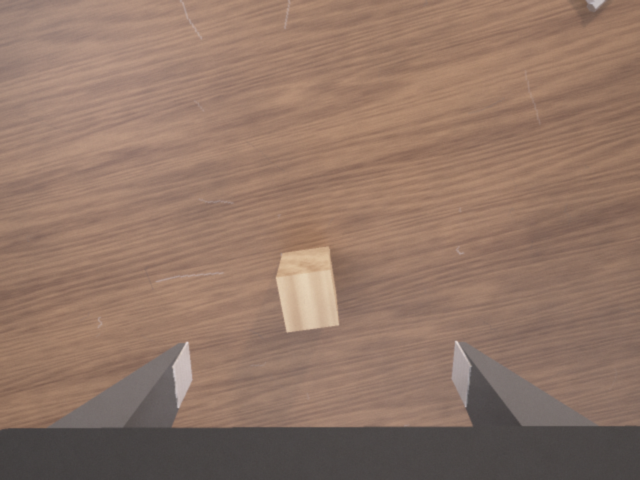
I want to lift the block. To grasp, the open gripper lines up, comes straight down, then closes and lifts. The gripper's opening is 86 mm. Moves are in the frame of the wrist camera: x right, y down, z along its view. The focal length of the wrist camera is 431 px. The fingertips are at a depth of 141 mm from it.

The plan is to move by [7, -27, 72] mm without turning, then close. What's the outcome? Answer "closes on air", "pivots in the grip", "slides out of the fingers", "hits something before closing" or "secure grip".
secure grip

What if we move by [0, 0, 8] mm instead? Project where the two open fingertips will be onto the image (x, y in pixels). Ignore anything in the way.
[197, 354] and [445, 353]

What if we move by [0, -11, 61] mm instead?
[229, 301] and [413, 301]

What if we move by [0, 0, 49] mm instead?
[223, 329] and [418, 329]
